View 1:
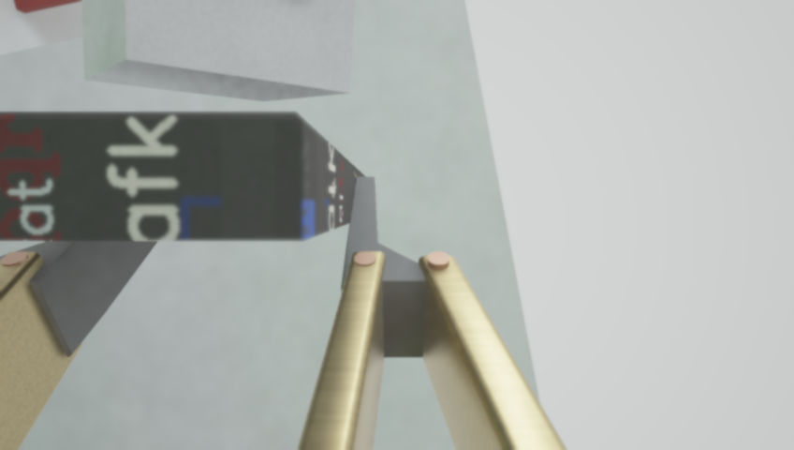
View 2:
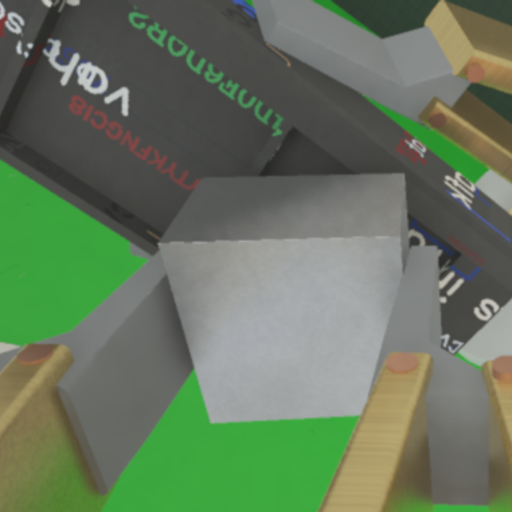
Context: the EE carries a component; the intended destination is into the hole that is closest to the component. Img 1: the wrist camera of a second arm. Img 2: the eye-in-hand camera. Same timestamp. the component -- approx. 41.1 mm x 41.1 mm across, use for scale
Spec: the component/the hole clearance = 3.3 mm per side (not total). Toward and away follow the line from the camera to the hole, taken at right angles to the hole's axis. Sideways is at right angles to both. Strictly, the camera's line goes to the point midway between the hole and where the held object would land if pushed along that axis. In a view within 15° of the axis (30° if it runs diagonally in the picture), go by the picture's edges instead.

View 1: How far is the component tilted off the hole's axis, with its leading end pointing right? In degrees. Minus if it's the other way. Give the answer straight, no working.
-1
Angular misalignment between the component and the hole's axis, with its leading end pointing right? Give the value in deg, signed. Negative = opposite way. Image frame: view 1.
-1
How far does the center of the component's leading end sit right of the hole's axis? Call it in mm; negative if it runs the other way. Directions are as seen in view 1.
7.4
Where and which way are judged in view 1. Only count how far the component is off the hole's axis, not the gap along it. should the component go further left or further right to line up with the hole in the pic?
further left
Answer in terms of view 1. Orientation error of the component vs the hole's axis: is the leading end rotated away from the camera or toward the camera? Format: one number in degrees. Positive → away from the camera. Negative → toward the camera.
7
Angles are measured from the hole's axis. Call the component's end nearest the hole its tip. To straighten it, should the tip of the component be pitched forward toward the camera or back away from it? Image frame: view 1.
The tip should be pitched forward toward the camera.
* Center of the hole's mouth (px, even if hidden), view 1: (176, 148)
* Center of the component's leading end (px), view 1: (214, 86)
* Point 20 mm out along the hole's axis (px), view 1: (175, 50)
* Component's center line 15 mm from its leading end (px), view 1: (214, 11)
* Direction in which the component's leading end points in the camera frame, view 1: [-0.06, 0.99, 0.14]
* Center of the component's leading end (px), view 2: (317, 262)
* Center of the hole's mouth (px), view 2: (325, 262)
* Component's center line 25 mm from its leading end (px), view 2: (301, 324)
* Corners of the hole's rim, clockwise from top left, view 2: (292, 125), (462, 254), (352, 372), (192, 269)
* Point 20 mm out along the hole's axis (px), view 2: (304, 304)
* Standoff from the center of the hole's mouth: 13.3 mm
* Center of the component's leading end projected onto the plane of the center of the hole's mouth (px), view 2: (331, 236)
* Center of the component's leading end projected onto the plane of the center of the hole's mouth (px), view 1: (215, 150)
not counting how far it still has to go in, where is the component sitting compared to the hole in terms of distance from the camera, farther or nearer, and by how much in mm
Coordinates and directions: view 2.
nearer, 7.3 mm
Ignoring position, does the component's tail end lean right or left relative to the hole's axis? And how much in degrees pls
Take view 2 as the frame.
Right, 6°
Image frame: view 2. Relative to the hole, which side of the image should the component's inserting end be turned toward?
Right
